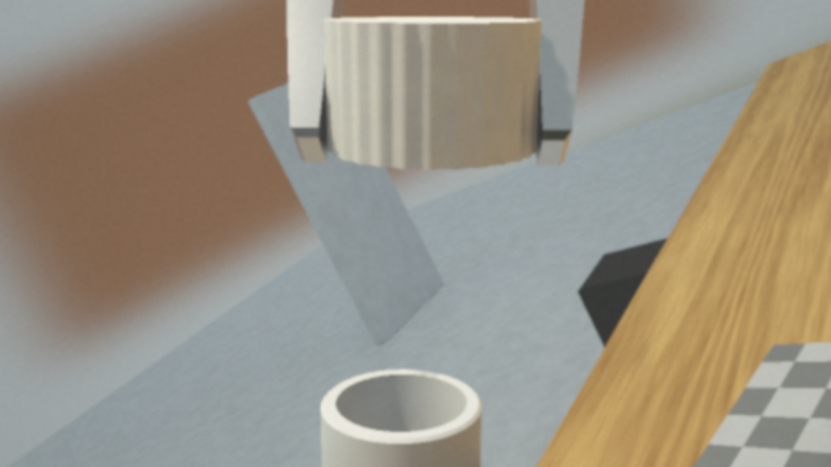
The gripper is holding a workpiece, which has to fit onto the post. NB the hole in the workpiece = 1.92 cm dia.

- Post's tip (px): [401, 400]
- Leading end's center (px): [431, 147]
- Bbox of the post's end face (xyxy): [320, 368, 481, 439]
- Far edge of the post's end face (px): [402, 368]
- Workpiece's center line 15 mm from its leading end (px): [432, 20]
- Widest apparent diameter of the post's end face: 161 px
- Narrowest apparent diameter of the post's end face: 71 px
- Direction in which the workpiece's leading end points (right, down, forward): [0.00, 0.97, 0.23]
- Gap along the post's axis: 27.0 mm
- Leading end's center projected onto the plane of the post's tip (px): [431, 359]
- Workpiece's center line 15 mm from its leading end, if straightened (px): [432, 20]

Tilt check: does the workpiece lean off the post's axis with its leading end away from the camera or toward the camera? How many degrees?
Away, 4.4°

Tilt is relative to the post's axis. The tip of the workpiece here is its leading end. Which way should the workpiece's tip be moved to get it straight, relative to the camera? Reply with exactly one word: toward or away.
toward

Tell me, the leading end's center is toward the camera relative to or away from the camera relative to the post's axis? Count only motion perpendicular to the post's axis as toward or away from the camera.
Away

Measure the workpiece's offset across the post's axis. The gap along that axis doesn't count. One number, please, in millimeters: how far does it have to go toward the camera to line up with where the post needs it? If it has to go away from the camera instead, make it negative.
+11.8 mm
